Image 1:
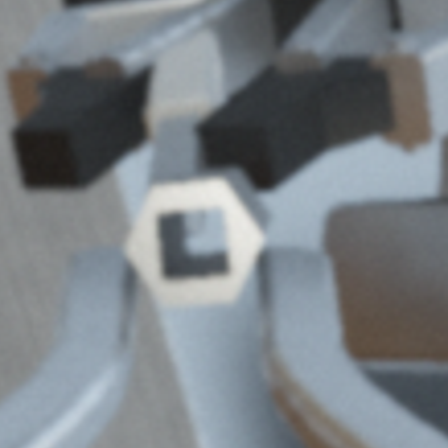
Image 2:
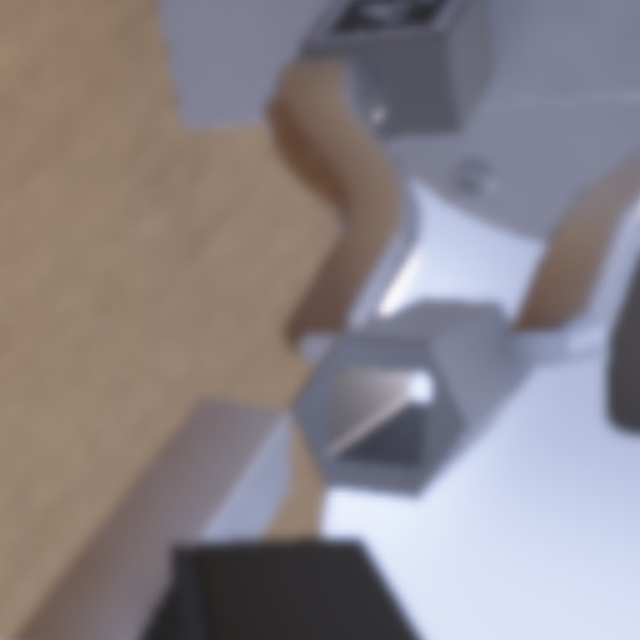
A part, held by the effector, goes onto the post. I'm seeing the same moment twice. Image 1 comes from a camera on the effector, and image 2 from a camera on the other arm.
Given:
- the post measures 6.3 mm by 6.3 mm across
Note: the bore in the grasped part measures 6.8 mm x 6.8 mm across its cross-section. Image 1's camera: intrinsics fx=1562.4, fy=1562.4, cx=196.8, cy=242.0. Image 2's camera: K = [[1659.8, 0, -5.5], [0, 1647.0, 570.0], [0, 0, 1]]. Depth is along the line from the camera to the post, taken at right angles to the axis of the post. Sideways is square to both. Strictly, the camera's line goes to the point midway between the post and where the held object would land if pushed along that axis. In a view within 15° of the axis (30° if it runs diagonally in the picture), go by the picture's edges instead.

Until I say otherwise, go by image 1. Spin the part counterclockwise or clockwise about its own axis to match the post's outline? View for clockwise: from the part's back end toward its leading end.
counterclockwise
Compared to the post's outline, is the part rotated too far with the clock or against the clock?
with
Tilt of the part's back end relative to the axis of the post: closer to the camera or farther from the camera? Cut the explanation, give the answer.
closer
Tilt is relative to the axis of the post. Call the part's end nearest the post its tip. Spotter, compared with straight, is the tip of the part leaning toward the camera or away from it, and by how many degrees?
Away from the camera, 17.7°
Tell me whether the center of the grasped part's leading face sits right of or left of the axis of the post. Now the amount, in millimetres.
4.7 mm right
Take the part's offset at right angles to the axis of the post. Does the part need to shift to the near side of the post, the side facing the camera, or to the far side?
far
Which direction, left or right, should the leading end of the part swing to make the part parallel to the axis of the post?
left
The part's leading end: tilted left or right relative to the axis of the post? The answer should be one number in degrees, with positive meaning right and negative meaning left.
+4.5
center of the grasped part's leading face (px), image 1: [214, 221]
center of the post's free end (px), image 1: [175, 219]
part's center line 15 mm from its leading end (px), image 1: [204, 232]
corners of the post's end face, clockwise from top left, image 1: [150, 203], [192, 196], [199, 235], [158, 242]
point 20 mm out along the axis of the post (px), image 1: [168, 287]
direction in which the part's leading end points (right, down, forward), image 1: [0.08, -0.09, 0.99]
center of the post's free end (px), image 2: [250, 436]
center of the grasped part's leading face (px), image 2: [378, 417]
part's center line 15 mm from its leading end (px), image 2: [421, 388]
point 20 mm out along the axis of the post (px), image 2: [337, 313]
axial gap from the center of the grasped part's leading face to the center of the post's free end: 11.6 mm
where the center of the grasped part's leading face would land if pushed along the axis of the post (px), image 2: [331, 497]
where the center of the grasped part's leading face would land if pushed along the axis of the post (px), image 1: [215, 185]
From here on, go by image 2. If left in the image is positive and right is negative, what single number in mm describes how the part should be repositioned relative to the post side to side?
+6.6 mm
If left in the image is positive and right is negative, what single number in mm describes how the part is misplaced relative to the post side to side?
-6.6 mm
